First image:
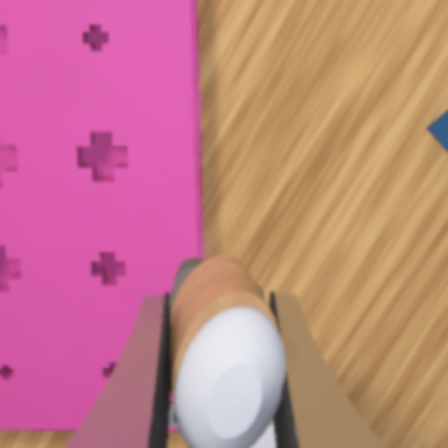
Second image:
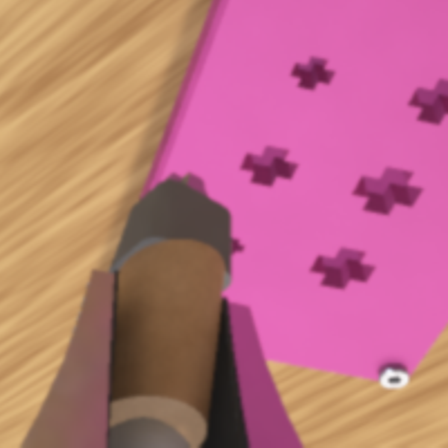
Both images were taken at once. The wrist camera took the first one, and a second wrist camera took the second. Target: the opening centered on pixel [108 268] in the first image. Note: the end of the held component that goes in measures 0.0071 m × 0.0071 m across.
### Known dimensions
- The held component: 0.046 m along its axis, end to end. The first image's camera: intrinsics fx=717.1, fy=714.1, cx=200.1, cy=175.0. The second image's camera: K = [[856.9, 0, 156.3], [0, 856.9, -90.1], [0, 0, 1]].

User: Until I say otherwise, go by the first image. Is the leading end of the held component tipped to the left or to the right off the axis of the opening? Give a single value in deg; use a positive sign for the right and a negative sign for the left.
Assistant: -5
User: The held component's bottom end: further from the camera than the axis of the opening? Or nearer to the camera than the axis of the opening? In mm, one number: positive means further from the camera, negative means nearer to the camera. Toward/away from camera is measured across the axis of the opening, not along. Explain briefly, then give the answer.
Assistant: The first image: leading end at (205, 289), opening at (108, 268)
The second image: leading end at (185, 184), opening at (312, 73)
Let g be the gap along the axis, d the offset away from the first image's camera, and s the offset to the right in the first image
s ≈ 18.9 mm
In the first image it looks -4.5 mm out along the axis: 0.38 g + 0.91 d - 0.15 s = -4.5
In the second image it looks 13.3 mm out along the axis: 0.67 g - 0.49 d - 0.56 s = 13.3
Solving: g = 26.3 mm, d = -12.8 mm
Final answer: -12.8
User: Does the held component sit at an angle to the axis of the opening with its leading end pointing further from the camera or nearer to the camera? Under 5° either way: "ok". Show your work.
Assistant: Leading end at (205, 289)
30 mm back along its center line: (221, 351)
If it were straight, that would be at (194, 372)
The difference has a component of 27.4 px nearer to the camera
At about 6.95 px/mm, that's 27.4 / 6.95 = 3.9 mm
Its back end leans asin(3.9 / 30) = 7° that way, so its leading end points further from the camera
Final answer: further
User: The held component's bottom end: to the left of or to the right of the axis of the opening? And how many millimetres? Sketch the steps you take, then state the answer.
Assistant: Leading end at (205, 289), opening at (108, 268)
Gap along the axis ≈ 26.4 mm
Pushed straight in, it lands at (211, 244)
Its miss has a component of 89.2 px to the right
Scale that way ≈ 4.73 px/mm
Offset = 89.2 / 4.73 = 18.9 mm
Final answer: 18.9 mm right
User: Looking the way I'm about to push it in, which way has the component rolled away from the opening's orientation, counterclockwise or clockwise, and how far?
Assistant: Clockwise, 17°.
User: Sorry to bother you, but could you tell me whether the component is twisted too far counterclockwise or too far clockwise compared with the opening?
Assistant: Clockwise
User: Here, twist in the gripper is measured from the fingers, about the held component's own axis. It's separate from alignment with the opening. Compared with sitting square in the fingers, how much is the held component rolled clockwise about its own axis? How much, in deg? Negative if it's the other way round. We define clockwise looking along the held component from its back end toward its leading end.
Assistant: 17
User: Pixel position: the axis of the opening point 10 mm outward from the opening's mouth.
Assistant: (99, 285)
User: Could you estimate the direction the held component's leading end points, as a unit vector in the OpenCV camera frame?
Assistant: [-0.07, -0.11, 0.99]
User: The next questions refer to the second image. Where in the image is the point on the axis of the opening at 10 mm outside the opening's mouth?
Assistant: (320, 113)
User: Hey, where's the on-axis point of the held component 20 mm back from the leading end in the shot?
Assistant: (163, 307)
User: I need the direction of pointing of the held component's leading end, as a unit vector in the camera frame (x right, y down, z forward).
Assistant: [0.17, -0.55, 0.82]
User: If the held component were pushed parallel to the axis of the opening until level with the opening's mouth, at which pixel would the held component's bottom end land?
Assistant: (185, 69)
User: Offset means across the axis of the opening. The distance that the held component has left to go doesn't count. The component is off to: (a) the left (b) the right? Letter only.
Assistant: a
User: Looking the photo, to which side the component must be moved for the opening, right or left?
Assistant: Right
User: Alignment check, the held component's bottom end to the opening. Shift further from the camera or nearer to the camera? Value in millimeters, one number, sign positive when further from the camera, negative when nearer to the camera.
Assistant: 3.4
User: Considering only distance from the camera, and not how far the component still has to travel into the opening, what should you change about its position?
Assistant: Move it farther from the camera
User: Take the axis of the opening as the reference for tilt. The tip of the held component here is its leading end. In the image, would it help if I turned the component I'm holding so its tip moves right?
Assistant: No
